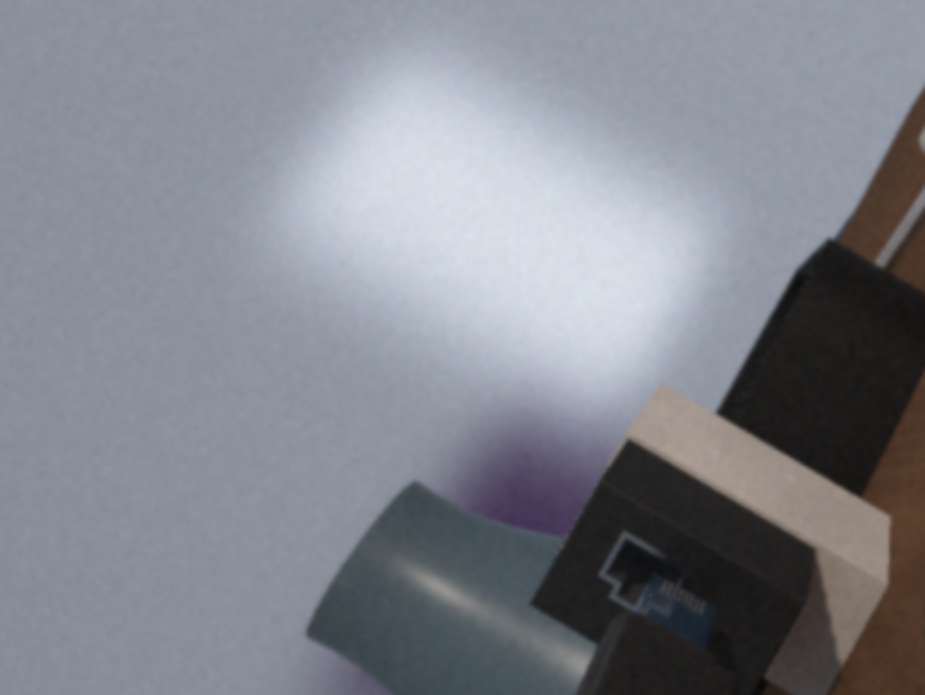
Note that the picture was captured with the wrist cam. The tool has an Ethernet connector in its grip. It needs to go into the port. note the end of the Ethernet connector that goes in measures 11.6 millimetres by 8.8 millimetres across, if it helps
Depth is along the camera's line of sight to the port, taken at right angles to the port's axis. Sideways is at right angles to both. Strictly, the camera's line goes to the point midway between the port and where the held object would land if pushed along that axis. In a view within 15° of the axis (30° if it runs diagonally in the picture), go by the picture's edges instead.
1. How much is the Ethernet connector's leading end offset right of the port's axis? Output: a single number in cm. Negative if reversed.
+0.7
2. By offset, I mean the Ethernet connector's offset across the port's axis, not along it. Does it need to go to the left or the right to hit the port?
left
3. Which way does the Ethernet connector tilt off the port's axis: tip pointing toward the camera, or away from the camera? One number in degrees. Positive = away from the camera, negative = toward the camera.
-1
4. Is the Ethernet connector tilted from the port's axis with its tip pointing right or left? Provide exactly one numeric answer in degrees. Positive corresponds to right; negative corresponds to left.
-2
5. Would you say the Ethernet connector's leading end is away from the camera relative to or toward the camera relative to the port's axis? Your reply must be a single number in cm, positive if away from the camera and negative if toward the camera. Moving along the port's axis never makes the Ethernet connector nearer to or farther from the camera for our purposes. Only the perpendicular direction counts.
0.0
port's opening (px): (646, 573)
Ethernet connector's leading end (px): (675, 607)
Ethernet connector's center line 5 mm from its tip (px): (669, 625)
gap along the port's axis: 0.5 cm
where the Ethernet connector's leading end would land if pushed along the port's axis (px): (681, 591)
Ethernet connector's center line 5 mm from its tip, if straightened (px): (668, 624)
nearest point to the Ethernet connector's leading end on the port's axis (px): (638, 588)
